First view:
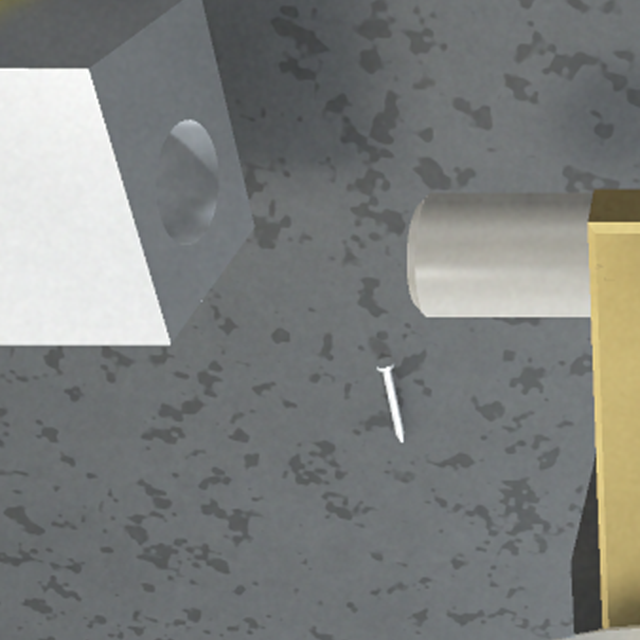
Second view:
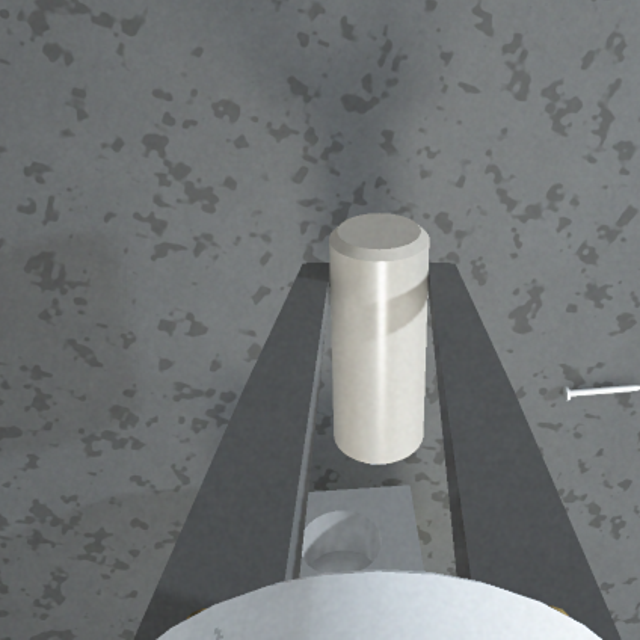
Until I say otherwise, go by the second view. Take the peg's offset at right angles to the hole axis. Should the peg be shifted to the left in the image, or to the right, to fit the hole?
It should be shifted to the left.
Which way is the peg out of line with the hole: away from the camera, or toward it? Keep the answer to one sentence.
It is out of line toward the camera.
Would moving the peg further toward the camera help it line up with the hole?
No
